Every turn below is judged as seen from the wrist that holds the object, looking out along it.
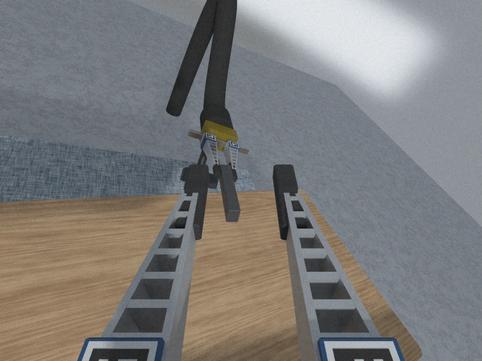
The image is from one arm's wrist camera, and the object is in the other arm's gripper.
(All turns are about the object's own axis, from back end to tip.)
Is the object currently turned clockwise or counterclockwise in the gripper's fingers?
clockwise
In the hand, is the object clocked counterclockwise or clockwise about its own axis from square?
clockwise
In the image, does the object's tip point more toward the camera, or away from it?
toward
